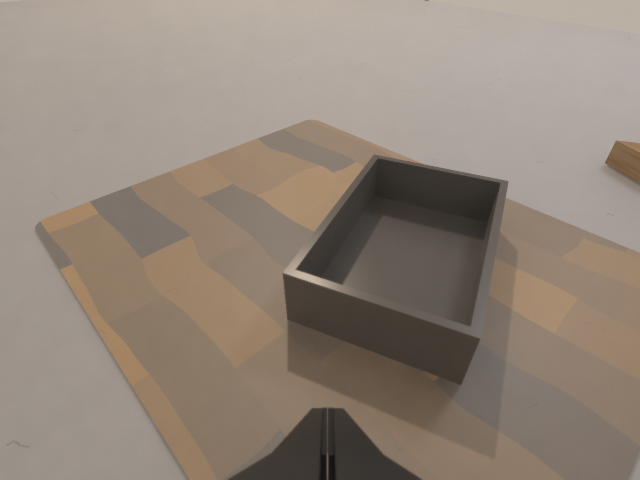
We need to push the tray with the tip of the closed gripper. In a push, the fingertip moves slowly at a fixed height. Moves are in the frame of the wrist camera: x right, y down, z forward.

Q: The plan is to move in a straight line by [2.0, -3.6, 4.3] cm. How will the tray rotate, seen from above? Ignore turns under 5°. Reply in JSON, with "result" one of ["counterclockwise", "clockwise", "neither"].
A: {"result": "neither"}
